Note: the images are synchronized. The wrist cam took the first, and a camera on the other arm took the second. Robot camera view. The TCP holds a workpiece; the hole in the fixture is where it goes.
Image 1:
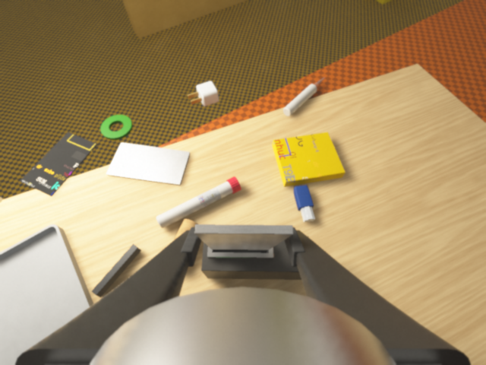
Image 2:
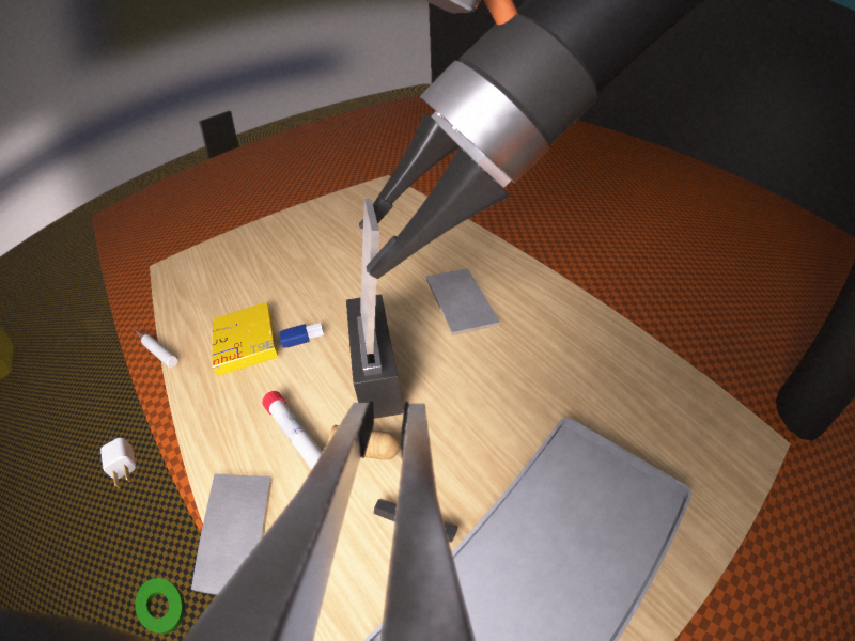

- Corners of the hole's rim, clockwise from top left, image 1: (212, 246), (268, 246), (268, 253), (212, 252)
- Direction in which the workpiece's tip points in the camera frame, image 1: [-0.03, 0.33, 0.94]
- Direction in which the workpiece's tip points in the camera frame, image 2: [-0.12, 0.78, 0.62]
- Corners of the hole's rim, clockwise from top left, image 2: (362, 318), (368, 317), (375, 363), (367, 364)
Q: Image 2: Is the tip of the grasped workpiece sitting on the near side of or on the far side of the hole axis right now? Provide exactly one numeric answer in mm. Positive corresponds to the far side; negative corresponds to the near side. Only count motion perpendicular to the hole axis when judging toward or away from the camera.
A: 0.0
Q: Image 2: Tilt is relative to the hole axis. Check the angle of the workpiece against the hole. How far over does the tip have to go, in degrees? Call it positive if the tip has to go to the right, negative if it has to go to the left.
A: +9°
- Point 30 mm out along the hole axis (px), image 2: (362, 309)
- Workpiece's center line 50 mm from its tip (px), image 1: (241, 239)
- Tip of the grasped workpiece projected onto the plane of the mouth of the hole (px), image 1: (240, 249)
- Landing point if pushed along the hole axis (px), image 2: (368, 339)
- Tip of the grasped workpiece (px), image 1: (240, 246)
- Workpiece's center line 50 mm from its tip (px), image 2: (368, 274)
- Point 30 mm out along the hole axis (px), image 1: (240, 240)
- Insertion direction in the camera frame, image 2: [0.03, 0.74, 0.67]
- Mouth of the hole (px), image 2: (368, 339)
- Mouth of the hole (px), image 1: (240, 249)
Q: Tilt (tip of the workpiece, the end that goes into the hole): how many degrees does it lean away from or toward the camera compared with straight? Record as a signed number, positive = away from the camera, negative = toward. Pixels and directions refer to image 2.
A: -2°
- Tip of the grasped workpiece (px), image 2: (366, 331)
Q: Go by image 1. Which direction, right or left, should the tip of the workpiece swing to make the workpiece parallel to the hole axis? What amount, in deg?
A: Right, 2 degrees
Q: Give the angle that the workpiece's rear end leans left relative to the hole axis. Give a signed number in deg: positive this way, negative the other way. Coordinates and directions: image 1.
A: -2
